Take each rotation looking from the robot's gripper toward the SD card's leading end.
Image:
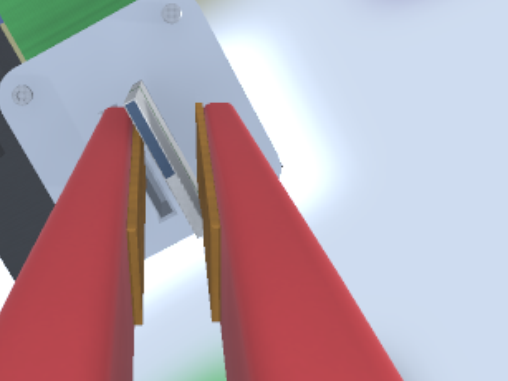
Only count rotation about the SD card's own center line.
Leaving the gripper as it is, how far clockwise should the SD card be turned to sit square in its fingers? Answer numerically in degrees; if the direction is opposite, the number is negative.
26
